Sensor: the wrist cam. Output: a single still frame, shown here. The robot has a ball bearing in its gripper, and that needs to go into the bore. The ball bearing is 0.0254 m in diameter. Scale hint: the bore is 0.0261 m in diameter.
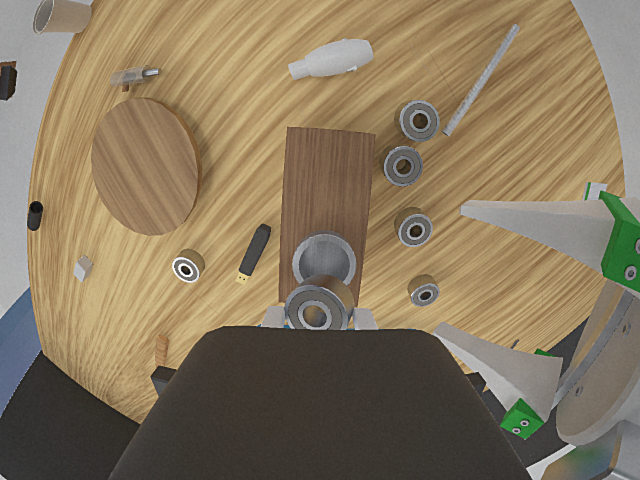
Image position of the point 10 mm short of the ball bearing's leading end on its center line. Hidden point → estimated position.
[316, 313]
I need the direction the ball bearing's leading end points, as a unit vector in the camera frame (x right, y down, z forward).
[0.31, -0.20, 0.93]
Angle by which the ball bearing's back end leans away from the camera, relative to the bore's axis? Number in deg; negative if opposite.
-2
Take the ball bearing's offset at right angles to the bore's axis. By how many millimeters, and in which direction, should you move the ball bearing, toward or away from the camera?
7.0 mm toward the camera
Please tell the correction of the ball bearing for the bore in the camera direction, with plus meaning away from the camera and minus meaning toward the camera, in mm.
-7.0 mm
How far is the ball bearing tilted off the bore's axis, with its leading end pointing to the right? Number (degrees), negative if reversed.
18
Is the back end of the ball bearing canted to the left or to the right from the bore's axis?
left
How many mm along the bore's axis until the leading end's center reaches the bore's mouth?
27.3 mm
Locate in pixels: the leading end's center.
[324, 302]
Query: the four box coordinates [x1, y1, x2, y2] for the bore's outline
[298, 241, 349, 289]
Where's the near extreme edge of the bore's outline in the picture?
[323, 241]
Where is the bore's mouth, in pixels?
[324, 266]
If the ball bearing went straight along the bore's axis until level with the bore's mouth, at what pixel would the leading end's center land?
[323, 279]
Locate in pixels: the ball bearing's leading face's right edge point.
[354, 304]
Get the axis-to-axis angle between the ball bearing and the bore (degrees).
18
